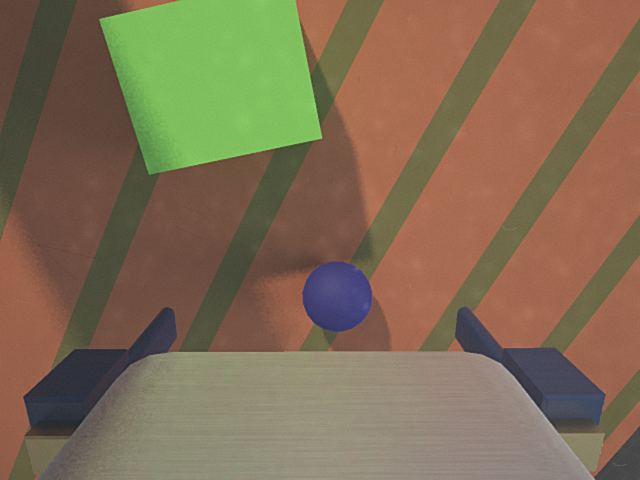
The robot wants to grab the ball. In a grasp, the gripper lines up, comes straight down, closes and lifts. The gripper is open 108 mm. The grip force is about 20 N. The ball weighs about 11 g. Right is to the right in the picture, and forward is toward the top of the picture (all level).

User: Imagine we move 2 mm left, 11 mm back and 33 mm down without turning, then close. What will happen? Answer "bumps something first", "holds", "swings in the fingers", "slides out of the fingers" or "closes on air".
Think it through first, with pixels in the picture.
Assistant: Open fingertips: (197, 311) and (426, 311)
Their height above the table: 19 mm
Way in: clear.
The fingers overlap it by 14 mm from their tips.
Width at the pads: 31 mm
Once gripped, the pads press on it about 15° from head-on.
Weight: about 11 g
Center of mass: (337, 296), 7 mm horizontally from the middle of where it's gripped
The pads can hold that.
Answer: holds

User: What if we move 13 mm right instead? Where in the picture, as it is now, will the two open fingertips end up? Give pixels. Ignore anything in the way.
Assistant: (209, 324) and (488, 323)

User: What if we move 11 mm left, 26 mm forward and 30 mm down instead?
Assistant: (168, 238) and (413, 238)
